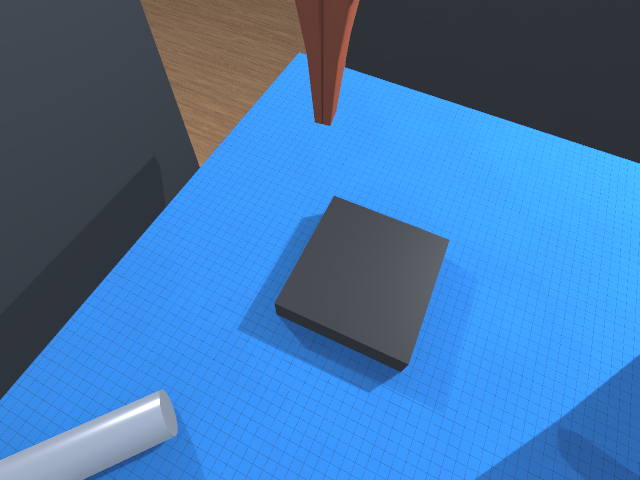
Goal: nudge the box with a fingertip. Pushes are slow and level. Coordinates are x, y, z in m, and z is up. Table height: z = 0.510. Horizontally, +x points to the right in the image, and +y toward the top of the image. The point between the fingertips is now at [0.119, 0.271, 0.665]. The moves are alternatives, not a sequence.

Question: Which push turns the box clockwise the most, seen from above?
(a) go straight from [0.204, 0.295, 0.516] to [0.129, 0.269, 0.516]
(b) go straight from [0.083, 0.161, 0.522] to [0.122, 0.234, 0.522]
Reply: (b)

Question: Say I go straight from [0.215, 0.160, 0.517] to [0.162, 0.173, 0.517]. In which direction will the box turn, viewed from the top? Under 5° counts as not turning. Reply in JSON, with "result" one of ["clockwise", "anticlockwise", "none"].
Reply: {"result": "clockwise"}

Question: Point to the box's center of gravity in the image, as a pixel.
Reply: [364, 276]
